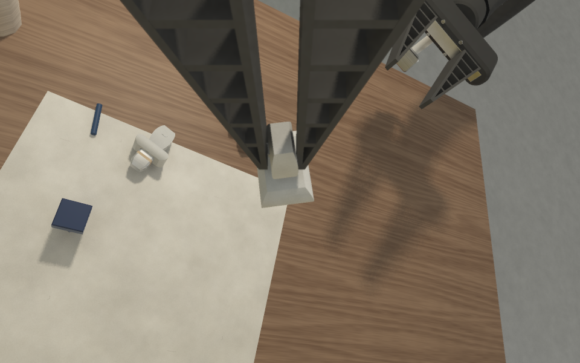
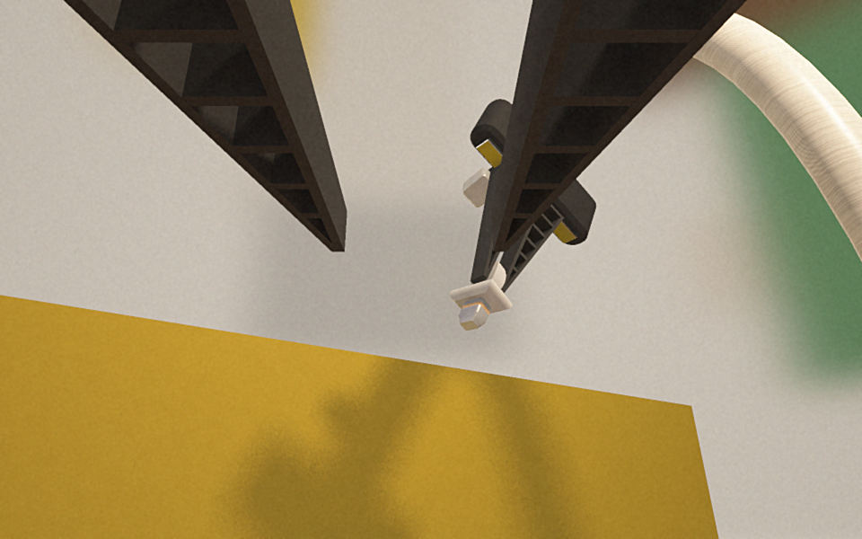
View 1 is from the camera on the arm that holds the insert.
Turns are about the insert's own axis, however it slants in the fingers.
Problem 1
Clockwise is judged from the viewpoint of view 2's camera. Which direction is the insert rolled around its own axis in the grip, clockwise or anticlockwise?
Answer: Clockwise

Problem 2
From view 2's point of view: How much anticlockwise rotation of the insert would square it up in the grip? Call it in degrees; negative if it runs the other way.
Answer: +8

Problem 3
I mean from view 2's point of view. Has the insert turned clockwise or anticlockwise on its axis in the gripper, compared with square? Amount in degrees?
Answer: 8° clockwise
